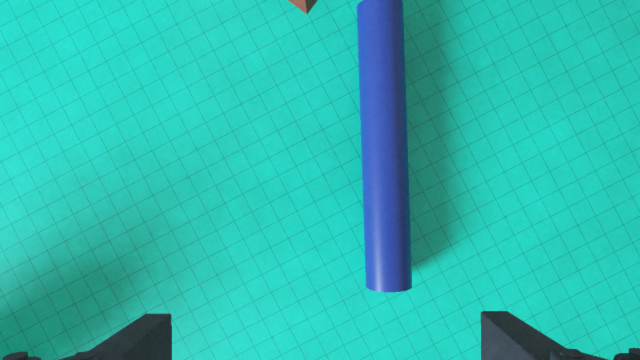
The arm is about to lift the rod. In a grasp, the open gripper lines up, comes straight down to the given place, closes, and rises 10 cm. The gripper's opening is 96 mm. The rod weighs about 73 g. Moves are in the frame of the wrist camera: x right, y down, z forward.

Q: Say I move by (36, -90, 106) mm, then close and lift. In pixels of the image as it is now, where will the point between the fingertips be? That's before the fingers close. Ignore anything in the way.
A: (387, 110)

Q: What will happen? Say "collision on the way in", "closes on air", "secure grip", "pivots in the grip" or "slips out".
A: secure grip

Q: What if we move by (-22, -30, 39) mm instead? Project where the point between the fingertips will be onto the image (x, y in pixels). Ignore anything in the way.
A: (270, 231)

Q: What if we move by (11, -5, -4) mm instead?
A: (363, 334)
